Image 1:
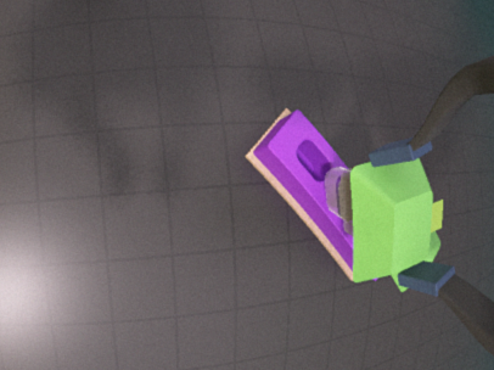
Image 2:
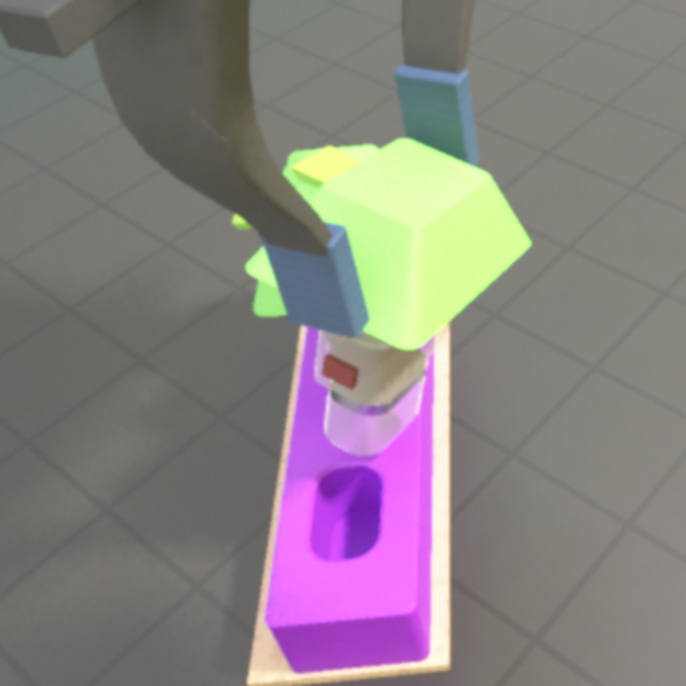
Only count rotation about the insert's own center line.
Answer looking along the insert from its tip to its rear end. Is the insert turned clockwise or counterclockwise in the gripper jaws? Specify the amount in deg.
counterclockwise, 7°

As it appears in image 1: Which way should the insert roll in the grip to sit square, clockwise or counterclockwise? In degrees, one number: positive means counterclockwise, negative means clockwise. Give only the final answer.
+7

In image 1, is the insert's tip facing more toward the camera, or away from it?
away
